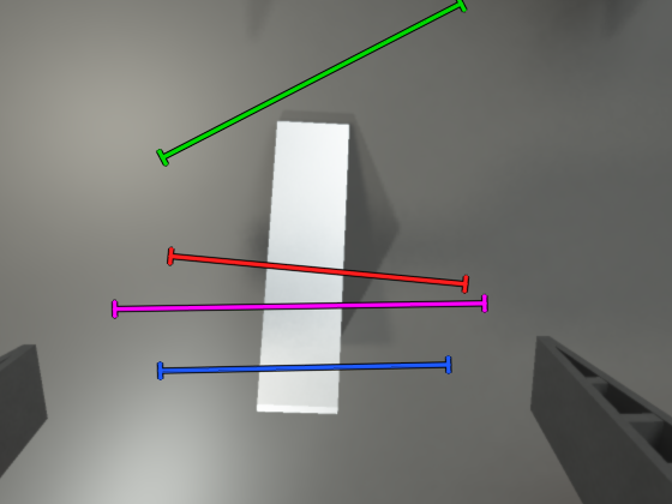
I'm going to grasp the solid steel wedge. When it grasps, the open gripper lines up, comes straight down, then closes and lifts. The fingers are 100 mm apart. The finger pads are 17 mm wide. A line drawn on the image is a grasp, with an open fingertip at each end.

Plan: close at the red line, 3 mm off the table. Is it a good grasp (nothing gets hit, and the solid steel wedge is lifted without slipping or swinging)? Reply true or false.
true
